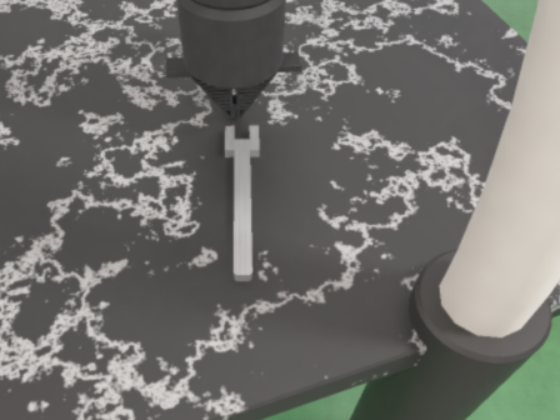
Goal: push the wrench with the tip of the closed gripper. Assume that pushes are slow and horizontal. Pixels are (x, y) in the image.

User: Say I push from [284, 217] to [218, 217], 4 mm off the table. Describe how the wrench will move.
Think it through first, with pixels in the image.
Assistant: In the image, it goes mostly left.
The center of mass is at [242, 189].
The push's line passes below the center of mass.
Pushing left, below the center of mass, turns it clockwise.
Answer: It slides, and turns clockwise by about 25° (seen from above).
